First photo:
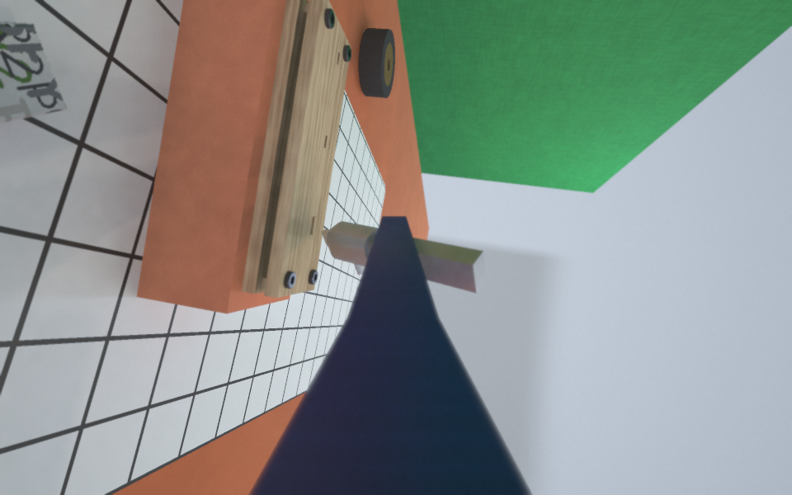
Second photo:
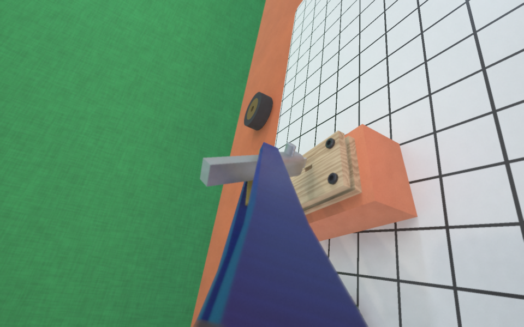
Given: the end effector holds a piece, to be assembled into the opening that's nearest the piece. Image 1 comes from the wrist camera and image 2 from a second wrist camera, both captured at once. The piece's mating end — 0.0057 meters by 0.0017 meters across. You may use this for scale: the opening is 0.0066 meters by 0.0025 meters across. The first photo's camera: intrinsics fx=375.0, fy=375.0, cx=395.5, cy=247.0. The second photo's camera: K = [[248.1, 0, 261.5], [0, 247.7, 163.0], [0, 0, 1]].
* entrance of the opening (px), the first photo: [312, 225]
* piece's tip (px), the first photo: [325, 236]
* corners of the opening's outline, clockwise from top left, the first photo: [313, 216], [315, 216], [312, 234], [310, 234]
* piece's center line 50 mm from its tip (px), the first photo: [446, 264]
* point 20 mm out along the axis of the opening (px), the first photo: [366, 233]
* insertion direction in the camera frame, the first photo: [-0.98, -0.14, 0.15]
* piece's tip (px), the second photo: [304, 162]
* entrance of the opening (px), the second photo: [308, 168]
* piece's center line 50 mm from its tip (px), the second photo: [226, 170]
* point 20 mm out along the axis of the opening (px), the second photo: [278, 156]
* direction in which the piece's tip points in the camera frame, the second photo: [0.78, -0.07, 0.63]
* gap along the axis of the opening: 5.1 mm
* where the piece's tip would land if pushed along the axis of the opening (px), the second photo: [312, 165]
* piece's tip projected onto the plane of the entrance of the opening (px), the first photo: [311, 234]
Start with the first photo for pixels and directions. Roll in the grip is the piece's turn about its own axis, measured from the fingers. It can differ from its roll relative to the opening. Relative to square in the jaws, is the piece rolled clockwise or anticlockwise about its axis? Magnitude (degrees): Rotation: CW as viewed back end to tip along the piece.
Can't tell exactly from this view: somewhere between 0 degrees and 28 degrees anticlockwise. A closer look or another angle would help.
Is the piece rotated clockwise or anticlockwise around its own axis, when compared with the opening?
anticlockwise
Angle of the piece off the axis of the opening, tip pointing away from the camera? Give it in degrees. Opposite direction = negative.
+26
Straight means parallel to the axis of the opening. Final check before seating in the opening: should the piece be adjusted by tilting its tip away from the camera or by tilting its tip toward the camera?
It should be adjusted by tilting its tip 26° toward the camera.
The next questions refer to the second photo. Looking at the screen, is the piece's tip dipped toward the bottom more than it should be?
No
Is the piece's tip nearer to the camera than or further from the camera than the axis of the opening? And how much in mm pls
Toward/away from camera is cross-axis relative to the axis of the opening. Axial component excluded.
nearer, 2.6 mm
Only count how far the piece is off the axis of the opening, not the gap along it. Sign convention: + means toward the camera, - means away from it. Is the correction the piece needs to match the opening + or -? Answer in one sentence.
The correction is -.
